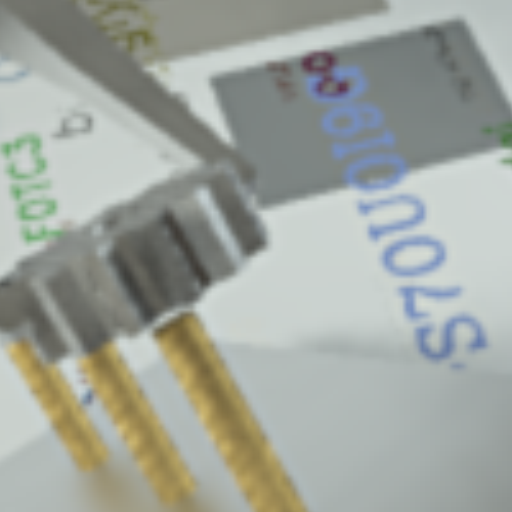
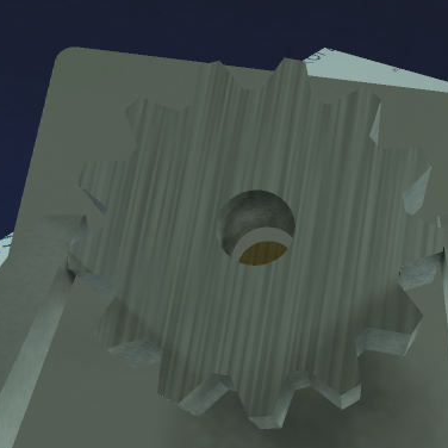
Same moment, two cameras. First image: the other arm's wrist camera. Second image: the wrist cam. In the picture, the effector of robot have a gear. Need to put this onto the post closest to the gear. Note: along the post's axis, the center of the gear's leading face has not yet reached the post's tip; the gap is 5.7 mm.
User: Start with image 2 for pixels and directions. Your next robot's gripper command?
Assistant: It's lined up and straight, so slide it straight on.
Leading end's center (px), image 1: (156, 297)
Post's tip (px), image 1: (172, 322)
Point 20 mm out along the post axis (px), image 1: (119, 229)
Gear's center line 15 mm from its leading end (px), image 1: (116, 227)
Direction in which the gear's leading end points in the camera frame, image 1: [0.44, 0.85, 0.29]
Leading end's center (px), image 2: (266, 260)
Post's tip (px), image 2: (267, 270)
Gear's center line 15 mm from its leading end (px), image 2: (256, 229)
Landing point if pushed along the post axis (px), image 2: (269, 270)
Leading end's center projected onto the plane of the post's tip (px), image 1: (171, 323)
